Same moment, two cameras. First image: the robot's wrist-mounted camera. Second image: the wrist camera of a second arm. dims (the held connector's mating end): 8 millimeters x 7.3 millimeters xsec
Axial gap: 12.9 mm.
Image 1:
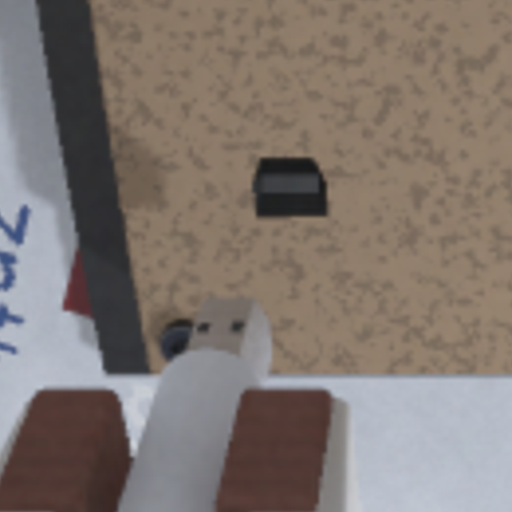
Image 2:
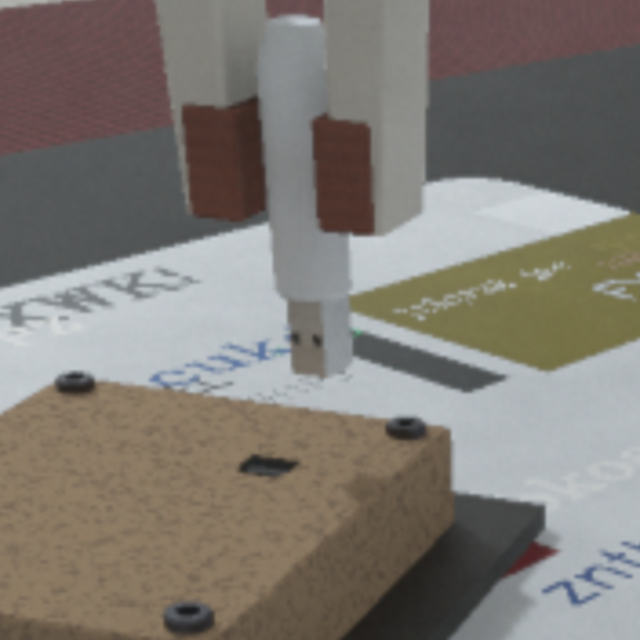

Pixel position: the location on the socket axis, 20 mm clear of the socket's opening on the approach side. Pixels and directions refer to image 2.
x=255, y=338
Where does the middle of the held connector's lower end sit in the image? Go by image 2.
x=319, y=369
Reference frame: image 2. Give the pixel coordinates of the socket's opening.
x=266, y=466
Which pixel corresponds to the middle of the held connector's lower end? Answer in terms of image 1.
x=233, y=325
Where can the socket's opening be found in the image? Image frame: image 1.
x=289, y=187
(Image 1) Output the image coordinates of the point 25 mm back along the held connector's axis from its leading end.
x=191, y=476
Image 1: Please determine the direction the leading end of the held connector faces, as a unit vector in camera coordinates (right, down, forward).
[0.00, -0.62, 0.78]
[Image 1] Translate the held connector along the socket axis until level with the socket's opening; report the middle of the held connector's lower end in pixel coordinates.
x=251, y=262
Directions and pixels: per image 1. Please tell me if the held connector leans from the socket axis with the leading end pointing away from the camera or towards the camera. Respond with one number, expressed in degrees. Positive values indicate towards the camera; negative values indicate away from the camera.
0
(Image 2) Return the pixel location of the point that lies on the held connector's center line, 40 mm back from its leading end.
x=299, y=95
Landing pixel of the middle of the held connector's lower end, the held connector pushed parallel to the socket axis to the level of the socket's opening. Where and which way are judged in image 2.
x=325, y=449
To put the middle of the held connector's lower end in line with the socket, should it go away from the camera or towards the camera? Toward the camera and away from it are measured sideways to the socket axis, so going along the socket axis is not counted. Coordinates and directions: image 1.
towards
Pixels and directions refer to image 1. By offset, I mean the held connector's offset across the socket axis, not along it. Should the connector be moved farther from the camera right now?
No
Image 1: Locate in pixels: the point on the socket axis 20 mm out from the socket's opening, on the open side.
x=262, y=284
